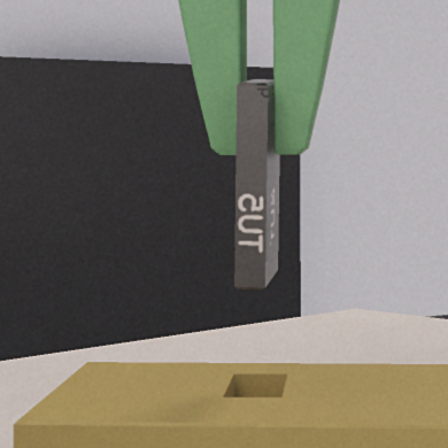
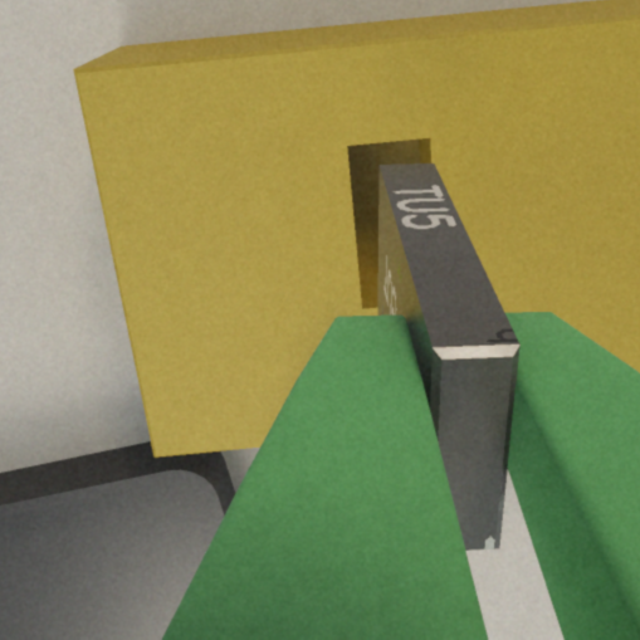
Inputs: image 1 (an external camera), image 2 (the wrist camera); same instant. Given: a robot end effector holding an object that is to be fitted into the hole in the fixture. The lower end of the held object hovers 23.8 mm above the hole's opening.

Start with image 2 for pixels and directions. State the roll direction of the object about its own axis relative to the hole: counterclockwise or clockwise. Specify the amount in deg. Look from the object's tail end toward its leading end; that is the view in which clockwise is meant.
4.5° clockwise
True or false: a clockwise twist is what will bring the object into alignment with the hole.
False
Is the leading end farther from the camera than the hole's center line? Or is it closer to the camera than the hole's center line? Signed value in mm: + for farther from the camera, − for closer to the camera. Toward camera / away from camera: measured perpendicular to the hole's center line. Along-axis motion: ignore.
-5.5
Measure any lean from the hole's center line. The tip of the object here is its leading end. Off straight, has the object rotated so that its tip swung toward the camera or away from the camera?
Toward the camera
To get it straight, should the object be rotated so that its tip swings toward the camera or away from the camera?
Away from the camera
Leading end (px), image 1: (256, 280)
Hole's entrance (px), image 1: (256, 385)
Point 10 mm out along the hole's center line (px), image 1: (256, 342)
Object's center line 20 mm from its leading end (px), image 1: (258, 197)
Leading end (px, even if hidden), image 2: (404, 240)
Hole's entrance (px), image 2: (394, 226)
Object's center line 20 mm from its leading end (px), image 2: (425, 310)
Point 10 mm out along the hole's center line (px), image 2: (400, 246)
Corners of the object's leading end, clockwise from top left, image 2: (383, 167), (428, 166), (422, 307), (382, 308)
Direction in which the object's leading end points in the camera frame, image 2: [-0.07, -0.46, 0.88]
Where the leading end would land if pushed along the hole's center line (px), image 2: (391, 193)
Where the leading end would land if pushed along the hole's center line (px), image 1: (257, 380)
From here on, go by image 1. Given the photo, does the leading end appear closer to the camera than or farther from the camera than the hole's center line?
Farther
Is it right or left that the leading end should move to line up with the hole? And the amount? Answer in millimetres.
0.2 mm left
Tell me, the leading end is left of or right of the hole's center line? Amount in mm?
0.2 mm right
